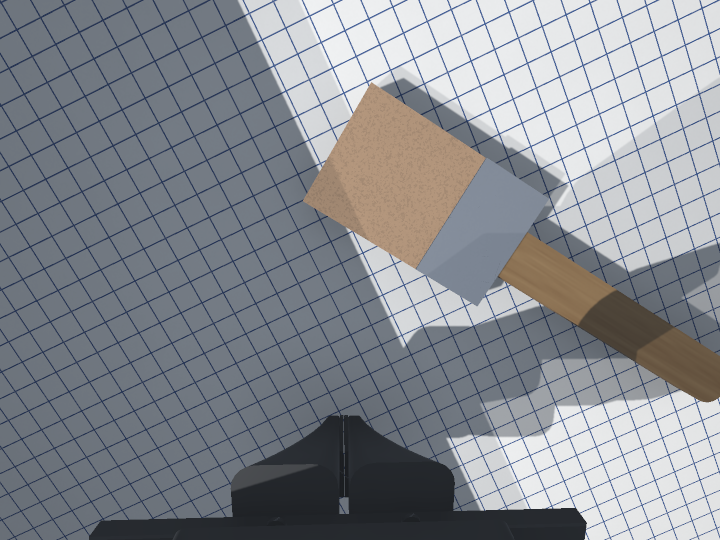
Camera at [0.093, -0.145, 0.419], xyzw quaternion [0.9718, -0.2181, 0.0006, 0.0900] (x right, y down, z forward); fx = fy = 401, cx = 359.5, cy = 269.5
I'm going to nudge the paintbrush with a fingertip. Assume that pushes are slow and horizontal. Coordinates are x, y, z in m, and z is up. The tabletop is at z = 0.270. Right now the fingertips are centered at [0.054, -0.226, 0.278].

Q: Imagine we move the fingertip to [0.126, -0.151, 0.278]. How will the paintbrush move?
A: It slides, and turns clockwise by about 25° (seen from above).

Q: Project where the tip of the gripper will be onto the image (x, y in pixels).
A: [438, 171]

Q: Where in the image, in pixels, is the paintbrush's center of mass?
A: [502, 249]

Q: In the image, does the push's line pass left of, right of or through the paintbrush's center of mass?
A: Left of it

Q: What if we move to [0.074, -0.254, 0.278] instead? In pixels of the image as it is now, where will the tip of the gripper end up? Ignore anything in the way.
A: [419, 471]
